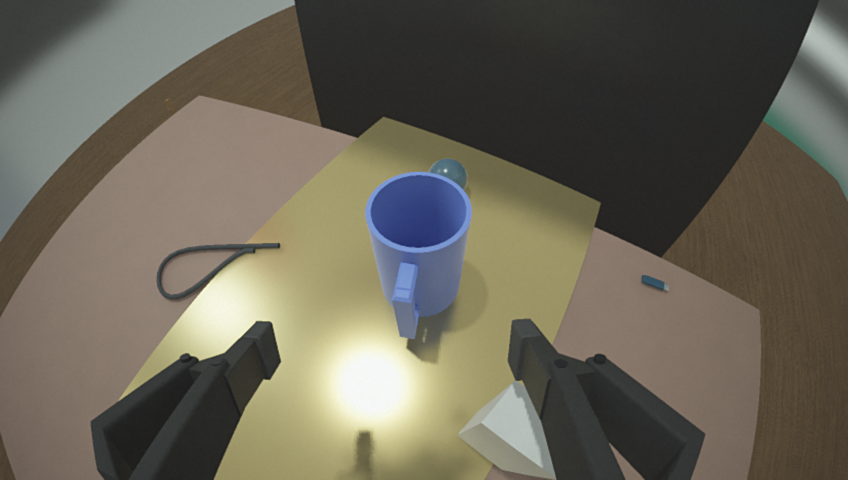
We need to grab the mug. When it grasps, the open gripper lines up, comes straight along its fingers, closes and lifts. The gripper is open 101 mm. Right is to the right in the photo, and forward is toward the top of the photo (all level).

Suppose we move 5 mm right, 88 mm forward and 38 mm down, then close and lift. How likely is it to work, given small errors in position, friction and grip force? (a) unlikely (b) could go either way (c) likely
a

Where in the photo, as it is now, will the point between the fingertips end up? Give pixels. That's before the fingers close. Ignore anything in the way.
(409, 231)

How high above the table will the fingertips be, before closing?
103 mm
